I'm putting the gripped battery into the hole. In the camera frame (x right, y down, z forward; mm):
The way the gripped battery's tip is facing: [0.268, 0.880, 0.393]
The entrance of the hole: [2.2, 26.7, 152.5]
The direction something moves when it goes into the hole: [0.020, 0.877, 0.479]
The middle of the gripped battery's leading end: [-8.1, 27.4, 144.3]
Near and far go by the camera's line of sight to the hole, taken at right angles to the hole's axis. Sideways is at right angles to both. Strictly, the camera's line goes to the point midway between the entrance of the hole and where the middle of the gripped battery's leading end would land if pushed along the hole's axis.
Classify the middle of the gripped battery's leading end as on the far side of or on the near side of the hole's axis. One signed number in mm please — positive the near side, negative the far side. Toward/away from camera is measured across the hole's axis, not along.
7.0
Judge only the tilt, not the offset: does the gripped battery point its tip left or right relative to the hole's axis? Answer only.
Right
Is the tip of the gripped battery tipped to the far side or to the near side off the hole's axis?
Near side
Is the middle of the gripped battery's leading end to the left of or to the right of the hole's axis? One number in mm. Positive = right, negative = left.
-10.6
